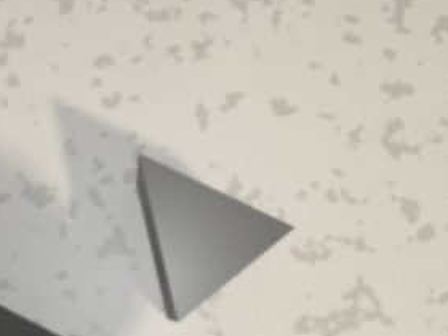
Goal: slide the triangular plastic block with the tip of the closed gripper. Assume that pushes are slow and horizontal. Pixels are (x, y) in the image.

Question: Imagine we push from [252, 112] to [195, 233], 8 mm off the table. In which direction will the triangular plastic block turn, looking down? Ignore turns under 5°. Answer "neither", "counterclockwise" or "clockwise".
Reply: neither
